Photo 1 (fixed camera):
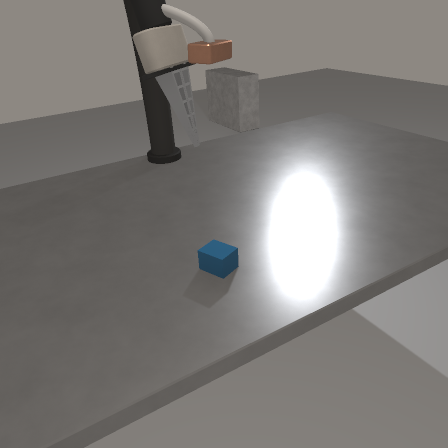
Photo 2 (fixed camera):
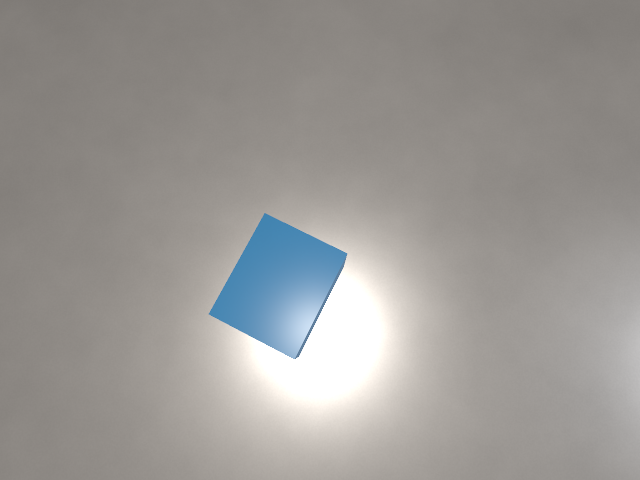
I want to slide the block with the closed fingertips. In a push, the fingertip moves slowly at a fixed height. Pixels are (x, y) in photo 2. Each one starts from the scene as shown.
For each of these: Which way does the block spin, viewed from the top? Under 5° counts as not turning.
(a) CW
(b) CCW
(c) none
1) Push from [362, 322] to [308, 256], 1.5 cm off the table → b
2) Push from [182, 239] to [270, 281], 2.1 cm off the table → c
